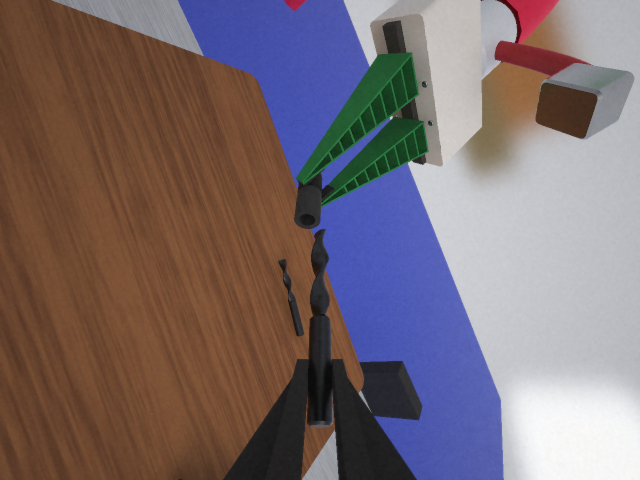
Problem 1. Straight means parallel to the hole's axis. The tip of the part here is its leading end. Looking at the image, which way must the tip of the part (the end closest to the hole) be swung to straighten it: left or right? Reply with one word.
right
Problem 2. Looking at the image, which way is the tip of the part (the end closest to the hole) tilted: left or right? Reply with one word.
left
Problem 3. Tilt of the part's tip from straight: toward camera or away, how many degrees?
Toward, 2°
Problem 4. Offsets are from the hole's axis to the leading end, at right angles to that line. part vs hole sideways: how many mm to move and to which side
9.1 mm, left
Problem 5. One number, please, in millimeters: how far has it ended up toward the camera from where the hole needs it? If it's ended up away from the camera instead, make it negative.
+13.3 mm
